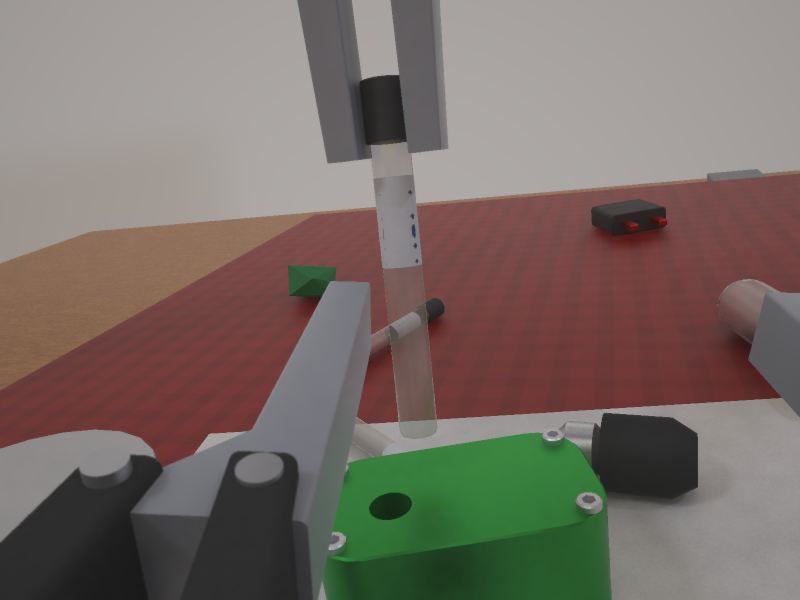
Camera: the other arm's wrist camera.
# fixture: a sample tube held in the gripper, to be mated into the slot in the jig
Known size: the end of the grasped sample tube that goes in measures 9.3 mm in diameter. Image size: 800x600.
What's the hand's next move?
Tilt the sample tube's top 3° left and 10° closer to the camera, pivoting on its tip. Move the sample tube 10 mm left and 11 mm closer to the camera. Then slide it straight in.
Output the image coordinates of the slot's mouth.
(390, 505)
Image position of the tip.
(418, 432)
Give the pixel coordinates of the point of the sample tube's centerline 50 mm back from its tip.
(398, 228)
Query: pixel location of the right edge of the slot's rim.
(411, 502)
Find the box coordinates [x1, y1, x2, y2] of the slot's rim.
[369, 492, 411, 520]
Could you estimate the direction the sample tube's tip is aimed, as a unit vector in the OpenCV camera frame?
[0.10, 0.98, 0.15]
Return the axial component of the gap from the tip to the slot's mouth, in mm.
12 mm
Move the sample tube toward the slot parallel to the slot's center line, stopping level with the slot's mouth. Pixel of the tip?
(425, 473)
